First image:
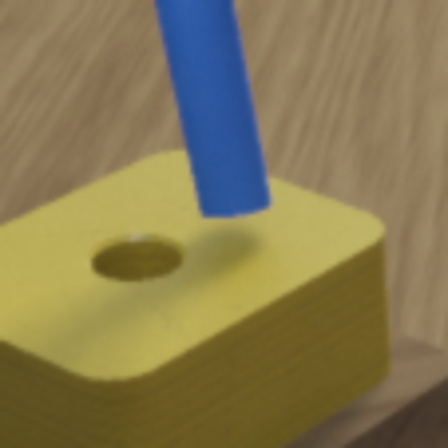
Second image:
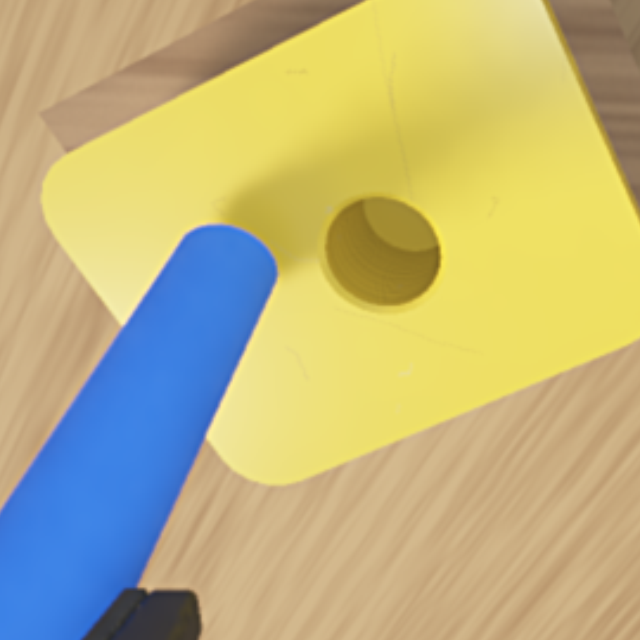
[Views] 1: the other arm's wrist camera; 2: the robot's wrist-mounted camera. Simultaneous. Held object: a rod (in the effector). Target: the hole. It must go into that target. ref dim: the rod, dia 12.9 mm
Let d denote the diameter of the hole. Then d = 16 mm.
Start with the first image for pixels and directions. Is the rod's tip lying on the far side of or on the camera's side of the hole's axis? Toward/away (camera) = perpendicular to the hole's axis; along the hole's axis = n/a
far side
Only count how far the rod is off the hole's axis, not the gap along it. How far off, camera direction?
5.7 mm too far from the camera.
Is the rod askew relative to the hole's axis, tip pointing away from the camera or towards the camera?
towards
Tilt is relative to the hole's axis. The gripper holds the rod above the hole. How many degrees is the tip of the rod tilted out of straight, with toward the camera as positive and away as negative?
+13°
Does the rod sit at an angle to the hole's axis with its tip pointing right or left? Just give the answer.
right
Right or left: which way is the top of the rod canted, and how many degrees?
Left, 4 degrees
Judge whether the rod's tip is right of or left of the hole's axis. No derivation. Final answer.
right
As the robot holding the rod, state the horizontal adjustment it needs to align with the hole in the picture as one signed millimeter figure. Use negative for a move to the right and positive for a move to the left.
+18.5 mm
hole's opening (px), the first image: x=136, y=256
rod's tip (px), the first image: x=236, y=209
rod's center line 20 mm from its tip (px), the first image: x=210, y=83
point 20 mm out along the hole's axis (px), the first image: x=115, y=139
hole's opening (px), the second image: x=382, y=255
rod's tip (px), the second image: x=227, y=265
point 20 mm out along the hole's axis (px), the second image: x=348, y=313
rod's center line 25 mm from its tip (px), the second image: x=154, y=397
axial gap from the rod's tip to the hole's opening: 4.5 mm
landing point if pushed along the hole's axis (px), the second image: x=239, y=254
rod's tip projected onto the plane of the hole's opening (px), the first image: x=239, y=234
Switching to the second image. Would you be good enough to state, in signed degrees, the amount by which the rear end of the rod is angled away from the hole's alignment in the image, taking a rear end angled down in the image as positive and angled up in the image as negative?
+14°
